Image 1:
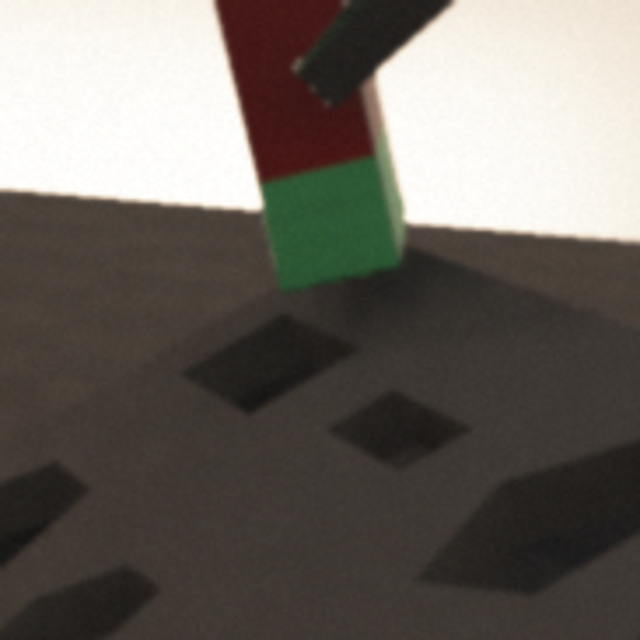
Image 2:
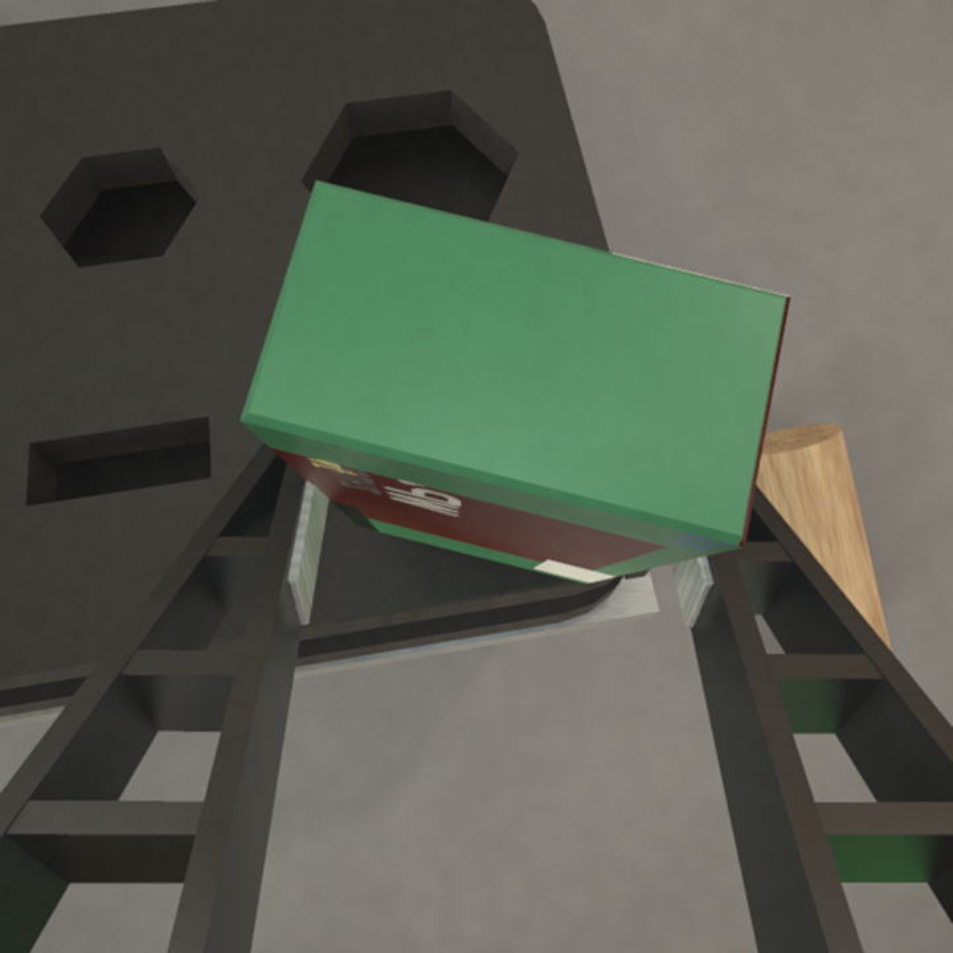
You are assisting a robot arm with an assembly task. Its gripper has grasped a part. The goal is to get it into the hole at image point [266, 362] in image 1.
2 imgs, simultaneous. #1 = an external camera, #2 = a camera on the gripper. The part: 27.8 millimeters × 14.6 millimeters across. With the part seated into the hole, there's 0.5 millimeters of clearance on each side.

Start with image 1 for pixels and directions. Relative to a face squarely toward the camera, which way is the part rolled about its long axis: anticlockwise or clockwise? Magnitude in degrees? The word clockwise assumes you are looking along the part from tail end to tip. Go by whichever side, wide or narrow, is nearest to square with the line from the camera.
clockwise, 6°
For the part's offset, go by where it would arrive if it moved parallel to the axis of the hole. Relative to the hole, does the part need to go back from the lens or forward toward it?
Forward toward the lens, 6 mm.
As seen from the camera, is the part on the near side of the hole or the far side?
far
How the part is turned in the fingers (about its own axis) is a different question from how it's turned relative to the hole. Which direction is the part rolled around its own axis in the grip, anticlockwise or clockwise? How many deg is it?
clockwise, 14°
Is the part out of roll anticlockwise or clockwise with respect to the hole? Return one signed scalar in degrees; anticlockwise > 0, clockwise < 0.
-23
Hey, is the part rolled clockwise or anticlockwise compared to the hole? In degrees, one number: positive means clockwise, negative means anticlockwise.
23
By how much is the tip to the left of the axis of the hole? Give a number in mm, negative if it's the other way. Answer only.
-15
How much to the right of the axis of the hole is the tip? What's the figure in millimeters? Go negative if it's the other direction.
15
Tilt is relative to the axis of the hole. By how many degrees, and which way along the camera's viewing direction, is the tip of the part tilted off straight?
3° toward the camera
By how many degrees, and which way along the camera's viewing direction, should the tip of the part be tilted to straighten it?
3° away from the camera
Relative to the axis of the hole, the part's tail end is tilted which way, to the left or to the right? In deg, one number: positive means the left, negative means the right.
-11
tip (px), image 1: (346, 252)
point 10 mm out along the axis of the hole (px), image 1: (233, 291)
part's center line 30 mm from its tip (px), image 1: (291, 10)
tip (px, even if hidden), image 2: (486, 496)
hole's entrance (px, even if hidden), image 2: (452, 410)
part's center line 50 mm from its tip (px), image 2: (520, 364)
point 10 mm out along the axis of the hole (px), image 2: (450, 373)
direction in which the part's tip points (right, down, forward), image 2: [-0.03, 0.18, 0.98]
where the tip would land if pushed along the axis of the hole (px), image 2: (485, 513)
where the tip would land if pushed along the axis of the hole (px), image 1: (367, 298)
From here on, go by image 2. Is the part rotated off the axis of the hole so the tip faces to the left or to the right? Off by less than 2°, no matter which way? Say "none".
none
